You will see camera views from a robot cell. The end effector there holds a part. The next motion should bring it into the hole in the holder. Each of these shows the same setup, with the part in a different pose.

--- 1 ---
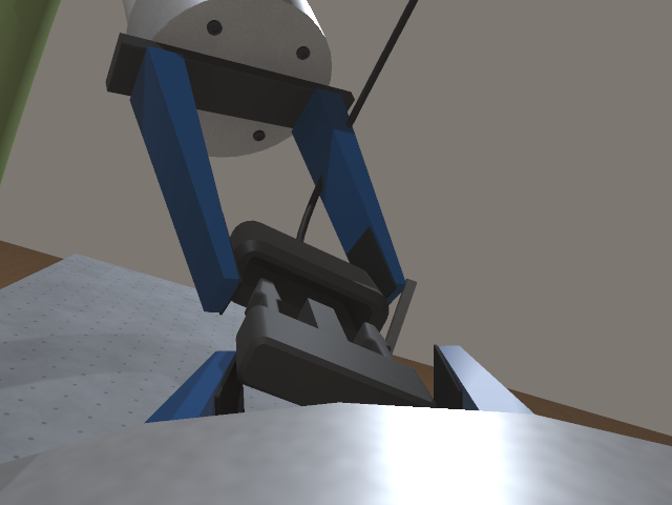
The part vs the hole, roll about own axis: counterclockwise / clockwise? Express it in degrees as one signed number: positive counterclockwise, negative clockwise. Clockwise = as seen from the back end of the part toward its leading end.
0

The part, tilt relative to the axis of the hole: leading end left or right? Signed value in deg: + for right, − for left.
0

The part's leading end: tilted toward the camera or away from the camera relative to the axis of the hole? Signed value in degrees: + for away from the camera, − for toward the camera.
0

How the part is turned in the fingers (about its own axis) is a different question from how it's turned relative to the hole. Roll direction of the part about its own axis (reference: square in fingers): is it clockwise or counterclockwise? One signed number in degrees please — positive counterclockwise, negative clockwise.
-29

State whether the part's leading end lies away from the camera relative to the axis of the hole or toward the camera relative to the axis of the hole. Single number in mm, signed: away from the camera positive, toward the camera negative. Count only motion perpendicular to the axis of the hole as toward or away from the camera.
+0.4

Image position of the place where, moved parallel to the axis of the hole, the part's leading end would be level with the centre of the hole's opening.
(307, 297)

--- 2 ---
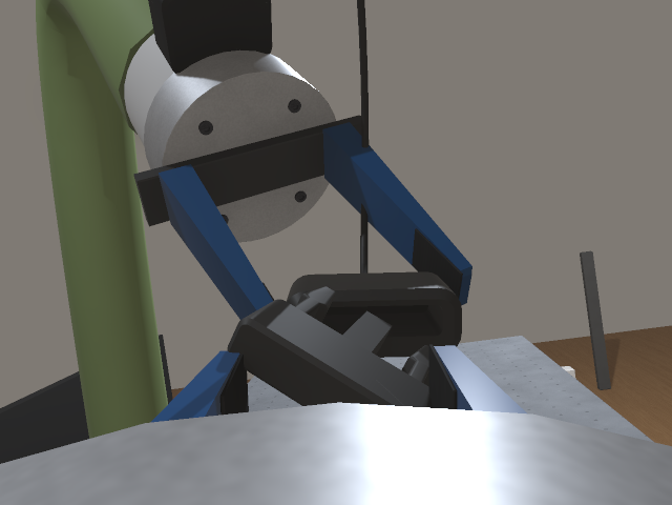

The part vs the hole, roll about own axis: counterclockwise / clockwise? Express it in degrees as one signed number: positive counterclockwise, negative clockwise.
-28

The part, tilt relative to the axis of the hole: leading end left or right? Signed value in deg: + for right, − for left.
+18

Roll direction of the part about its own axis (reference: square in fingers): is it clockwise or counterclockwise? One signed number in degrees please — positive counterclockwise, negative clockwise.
-28

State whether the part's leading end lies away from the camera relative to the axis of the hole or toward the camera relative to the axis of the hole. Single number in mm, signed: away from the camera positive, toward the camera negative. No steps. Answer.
0.0

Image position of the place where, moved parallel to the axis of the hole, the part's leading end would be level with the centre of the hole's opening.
(371, 321)

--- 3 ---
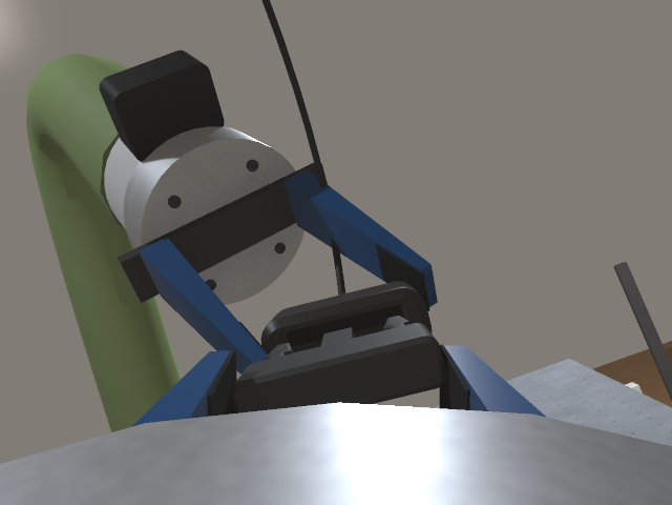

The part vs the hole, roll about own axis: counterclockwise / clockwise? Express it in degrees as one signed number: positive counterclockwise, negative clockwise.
0

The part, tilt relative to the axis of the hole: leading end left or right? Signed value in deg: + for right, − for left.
0

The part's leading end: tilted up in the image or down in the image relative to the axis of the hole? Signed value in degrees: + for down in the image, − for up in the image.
0

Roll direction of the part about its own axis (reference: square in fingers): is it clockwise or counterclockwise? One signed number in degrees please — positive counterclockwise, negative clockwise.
+13

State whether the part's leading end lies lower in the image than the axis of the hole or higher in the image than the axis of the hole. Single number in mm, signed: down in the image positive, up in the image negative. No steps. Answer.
+0.2

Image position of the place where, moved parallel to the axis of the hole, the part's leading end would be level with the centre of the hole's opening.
(342, 334)

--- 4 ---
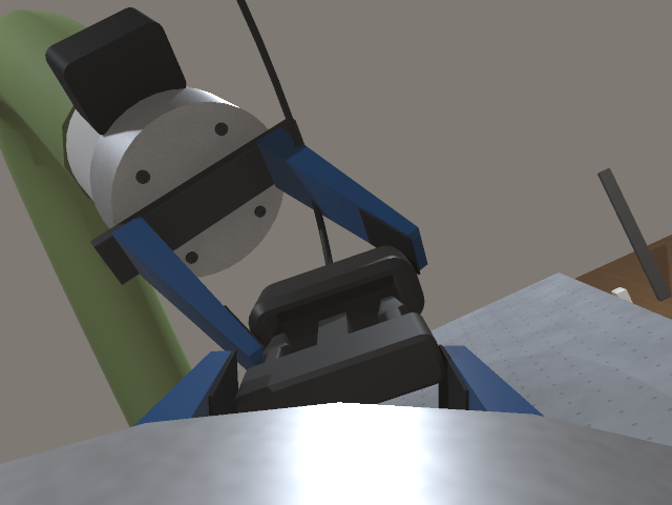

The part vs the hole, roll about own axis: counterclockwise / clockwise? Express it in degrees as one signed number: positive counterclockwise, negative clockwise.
0

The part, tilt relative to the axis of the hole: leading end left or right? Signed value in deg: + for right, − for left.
0

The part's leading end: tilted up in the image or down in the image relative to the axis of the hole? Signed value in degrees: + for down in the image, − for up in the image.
0

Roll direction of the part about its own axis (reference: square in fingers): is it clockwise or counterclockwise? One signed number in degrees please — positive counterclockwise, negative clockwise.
+18

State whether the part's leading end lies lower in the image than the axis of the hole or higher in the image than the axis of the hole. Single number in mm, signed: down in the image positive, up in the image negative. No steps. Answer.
+2.5

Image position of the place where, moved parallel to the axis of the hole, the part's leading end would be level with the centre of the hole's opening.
(336, 320)
